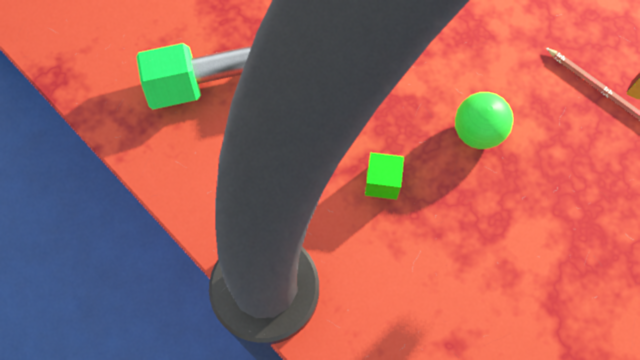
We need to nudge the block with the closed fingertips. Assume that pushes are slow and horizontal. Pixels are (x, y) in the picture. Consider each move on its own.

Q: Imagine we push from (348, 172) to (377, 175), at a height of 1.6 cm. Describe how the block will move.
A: It slides along with almost no turn.

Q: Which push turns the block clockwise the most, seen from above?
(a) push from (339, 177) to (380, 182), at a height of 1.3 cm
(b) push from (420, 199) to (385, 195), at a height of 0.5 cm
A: (b)

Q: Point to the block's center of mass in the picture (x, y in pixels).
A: (383, 176)
